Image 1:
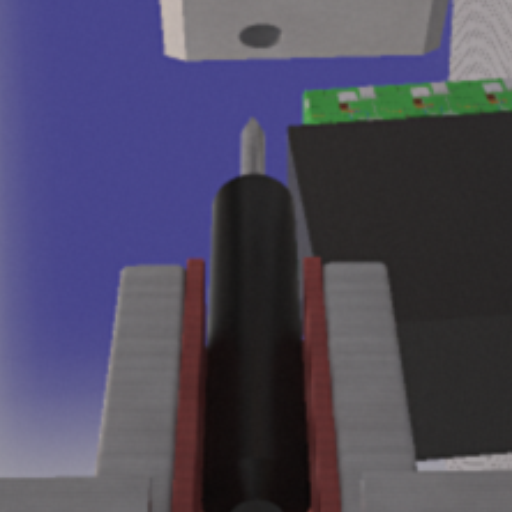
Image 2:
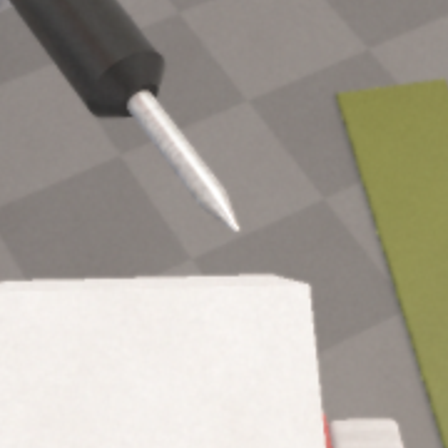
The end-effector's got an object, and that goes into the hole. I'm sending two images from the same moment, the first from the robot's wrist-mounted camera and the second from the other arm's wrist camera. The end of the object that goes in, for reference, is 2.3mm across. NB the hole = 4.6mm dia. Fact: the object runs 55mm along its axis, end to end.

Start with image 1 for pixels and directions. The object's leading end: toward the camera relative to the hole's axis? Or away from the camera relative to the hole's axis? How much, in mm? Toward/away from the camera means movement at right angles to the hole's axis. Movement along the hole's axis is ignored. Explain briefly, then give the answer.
Image 1: leading end at (252, 118), hole at (261, 36)
Image 2: leading end at (238, 231), hole at (208, 333)
Let g be the gap along the axis, d the offset away from image 1's camera, and s the offset to the right in image 1
s ≈ -1.2 mm
In image 1 it looks 8.3 mm out along the axis: 0.83 g + 0.56 d = 8.3
In image 2 it looks 2.7 mm across the axis (right is positive): 1.0 d - 0.07 s = 2.7
Solving: g = 8.2 mm, d = 2.6 mm
=> 2.6 mm away
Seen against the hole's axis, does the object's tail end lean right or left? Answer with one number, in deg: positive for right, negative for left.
-1
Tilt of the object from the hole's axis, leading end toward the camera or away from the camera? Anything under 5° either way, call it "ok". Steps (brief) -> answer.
If it were straight, the object would be seen about 59° from end-on
It's seen about 30° from end-on
Its tail end leans 59 - 30 = 29° toward the camera, so its leading end points away from the camera
=> Away
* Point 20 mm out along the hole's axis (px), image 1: (268, 210)
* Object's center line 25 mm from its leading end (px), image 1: (254, 262)
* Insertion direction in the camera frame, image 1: [-0.04, -0.82, 0.58]
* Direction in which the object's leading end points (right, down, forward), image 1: [-0.02, -0.42, 0.91]
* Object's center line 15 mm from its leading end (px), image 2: (137, 99)
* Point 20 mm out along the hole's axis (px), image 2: (196, 120)
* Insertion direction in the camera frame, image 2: [0.02, 0.80, -0.60]
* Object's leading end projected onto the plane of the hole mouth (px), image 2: (244, 324)
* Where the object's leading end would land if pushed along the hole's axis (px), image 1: (250, 50)
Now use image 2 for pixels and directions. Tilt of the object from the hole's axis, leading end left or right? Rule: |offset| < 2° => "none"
Right
